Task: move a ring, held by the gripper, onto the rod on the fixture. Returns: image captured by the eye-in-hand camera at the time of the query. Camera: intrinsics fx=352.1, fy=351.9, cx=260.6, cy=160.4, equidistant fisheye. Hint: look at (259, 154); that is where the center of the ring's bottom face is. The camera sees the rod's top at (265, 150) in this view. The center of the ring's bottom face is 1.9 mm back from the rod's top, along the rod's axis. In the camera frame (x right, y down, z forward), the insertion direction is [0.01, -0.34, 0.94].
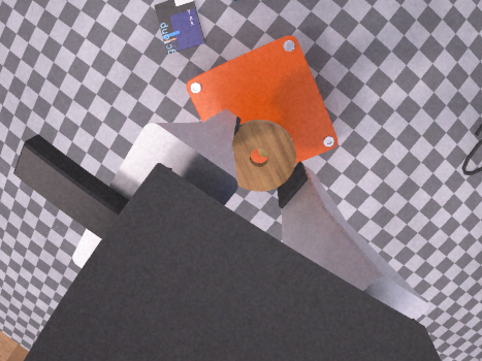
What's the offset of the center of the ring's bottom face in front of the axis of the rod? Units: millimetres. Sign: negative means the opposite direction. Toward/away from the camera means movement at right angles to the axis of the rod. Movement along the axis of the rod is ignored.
-1.6
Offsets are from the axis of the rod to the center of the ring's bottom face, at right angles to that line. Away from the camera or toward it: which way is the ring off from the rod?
away
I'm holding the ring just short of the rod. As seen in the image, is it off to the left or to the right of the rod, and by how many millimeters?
To the left, 2.9 mm
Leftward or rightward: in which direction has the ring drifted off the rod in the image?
Leftward
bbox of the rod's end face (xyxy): [258, 142, 273, 157]
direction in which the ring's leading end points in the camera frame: [0.00, -0.35, 0.94]
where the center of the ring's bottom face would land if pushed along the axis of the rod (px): (259, 153)
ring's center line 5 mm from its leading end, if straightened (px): (259, 157)
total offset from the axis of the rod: 3.3 mm
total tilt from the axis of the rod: 1°
